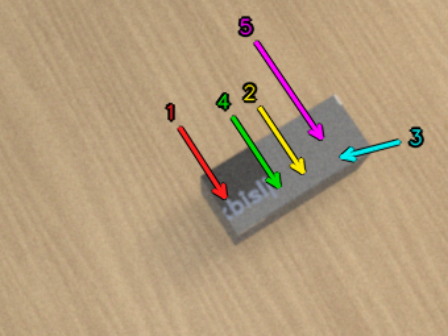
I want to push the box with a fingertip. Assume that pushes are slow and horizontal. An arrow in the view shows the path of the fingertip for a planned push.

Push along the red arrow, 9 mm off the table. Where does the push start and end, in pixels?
From (180, 128) to (224, 196)

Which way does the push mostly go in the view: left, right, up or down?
down

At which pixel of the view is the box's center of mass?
(283, 172)

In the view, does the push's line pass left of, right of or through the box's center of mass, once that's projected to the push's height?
Left of it

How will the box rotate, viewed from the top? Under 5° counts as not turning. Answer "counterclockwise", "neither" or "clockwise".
counterclockwise
